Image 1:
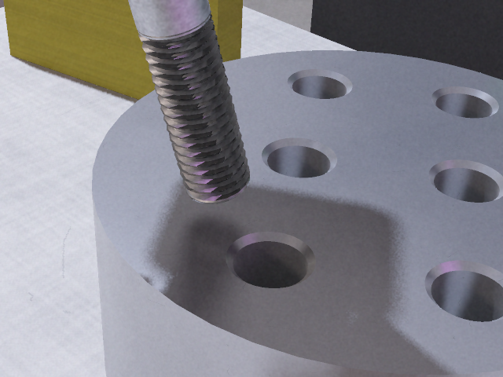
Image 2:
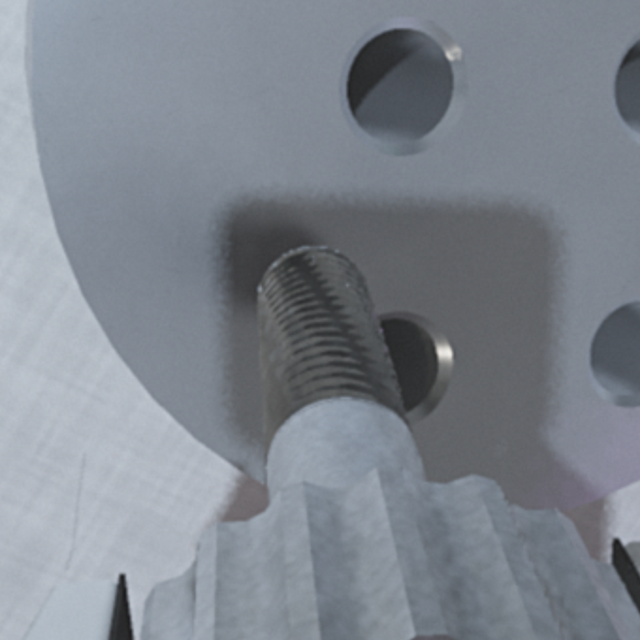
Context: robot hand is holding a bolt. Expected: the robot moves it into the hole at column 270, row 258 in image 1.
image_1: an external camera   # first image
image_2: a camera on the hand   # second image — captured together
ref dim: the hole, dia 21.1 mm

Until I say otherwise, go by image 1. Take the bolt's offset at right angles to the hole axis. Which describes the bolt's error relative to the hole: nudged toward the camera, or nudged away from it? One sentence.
It's nudged away from the camera.

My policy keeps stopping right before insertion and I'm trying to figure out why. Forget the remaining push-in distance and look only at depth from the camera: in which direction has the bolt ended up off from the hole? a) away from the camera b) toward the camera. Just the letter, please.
a

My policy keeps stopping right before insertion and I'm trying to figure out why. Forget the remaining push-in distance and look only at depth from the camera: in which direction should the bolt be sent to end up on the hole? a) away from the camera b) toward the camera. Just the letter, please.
b

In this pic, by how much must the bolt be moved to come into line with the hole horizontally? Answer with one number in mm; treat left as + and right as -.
-15.9 mm

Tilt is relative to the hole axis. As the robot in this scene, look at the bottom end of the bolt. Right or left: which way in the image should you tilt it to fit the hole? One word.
left

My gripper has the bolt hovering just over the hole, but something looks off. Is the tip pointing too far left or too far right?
Too far right.

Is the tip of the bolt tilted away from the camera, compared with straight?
Yes

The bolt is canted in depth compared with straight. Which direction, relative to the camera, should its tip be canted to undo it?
Toward the camera
